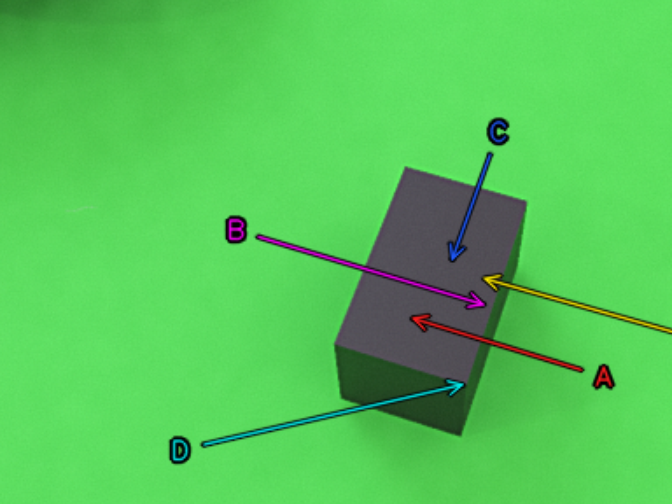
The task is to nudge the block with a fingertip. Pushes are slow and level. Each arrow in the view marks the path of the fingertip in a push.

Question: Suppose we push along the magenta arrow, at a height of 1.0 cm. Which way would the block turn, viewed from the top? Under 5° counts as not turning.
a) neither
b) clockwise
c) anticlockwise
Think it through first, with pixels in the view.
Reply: The push goes from (258, 236) to (482, 304).
In the view, it goes mostly right.
The center of mass is at (432, 301). Projected to the push's height, it's at (432, 312).
The push's line passes above the center of mass.
Pushing right, above the center of mass, turns it clockwise.
Answer: b
